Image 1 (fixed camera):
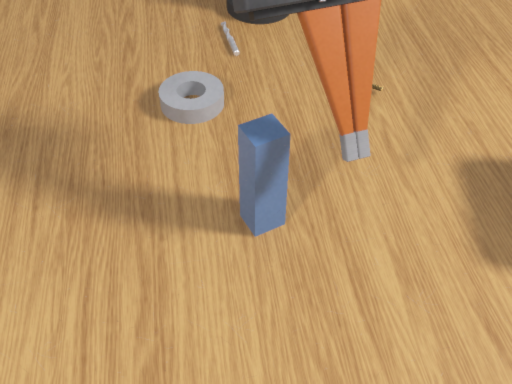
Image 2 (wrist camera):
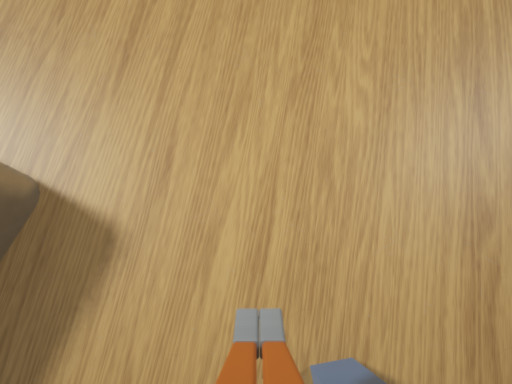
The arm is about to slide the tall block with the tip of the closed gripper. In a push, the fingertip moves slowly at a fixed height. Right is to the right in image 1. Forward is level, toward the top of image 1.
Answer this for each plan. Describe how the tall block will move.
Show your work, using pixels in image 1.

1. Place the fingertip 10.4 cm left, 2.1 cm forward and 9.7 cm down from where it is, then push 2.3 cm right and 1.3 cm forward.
Center of mass: (263, 178)
Path: (222, 222) to (248, 211)
Looking along the push, its line passes 0.7 cm left of the center of mass.
Pushing on the left turns it clockwise.
Answer: It slides, and turns clockwise by about 25° (seen from above).
